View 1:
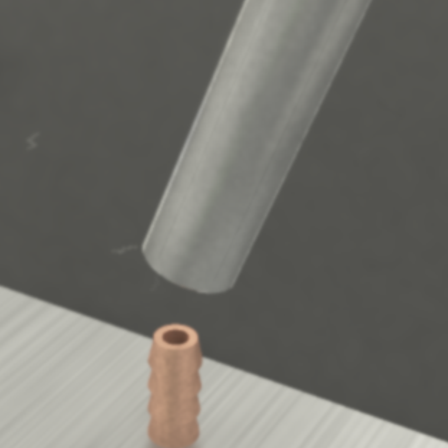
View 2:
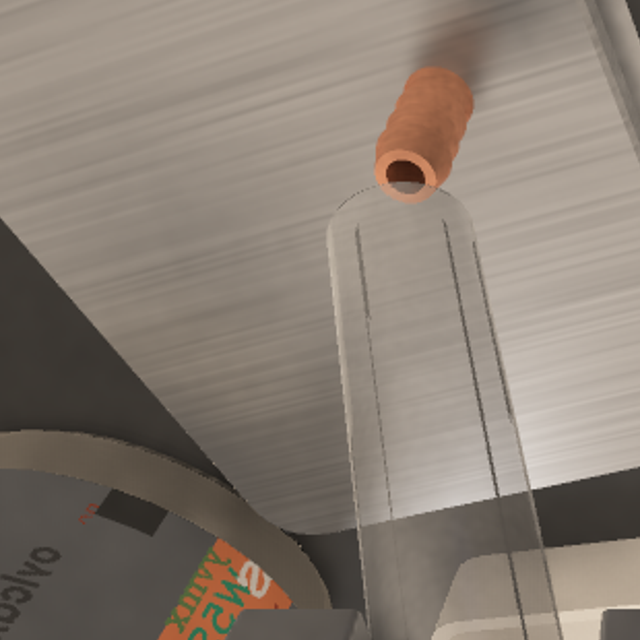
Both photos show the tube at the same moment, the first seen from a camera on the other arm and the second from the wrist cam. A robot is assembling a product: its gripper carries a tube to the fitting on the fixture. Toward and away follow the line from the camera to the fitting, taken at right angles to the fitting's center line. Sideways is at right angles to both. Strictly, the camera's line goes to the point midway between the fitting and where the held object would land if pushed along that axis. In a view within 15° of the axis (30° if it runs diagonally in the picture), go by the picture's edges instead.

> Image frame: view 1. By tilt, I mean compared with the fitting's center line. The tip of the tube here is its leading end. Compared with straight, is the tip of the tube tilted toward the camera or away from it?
The tip is tilted 2.7° toward the camera.
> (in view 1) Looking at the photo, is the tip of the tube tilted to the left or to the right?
To the left.
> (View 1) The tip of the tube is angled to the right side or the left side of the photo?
It is angled to the left side.
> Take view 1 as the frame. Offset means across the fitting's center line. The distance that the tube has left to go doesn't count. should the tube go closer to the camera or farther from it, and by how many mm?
closer to the camera, 1.2 mm
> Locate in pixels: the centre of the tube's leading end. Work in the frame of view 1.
(187, 265)
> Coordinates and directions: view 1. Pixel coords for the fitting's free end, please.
(175, 337)
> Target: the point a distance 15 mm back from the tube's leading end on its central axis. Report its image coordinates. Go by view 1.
(242, 144)
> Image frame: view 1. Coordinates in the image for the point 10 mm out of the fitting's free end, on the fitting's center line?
(177, 261)
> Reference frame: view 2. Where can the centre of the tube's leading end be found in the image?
(401, 234)
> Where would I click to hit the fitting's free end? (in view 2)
(405, 177)
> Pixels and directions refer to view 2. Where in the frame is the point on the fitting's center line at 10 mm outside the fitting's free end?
(376, 244)
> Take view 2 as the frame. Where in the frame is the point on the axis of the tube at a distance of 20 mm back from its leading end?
(436, 445)
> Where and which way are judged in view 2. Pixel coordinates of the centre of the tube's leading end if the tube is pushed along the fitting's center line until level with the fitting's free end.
(425, 176)
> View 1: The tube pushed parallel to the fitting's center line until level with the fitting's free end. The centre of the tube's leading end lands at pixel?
(185, 331)
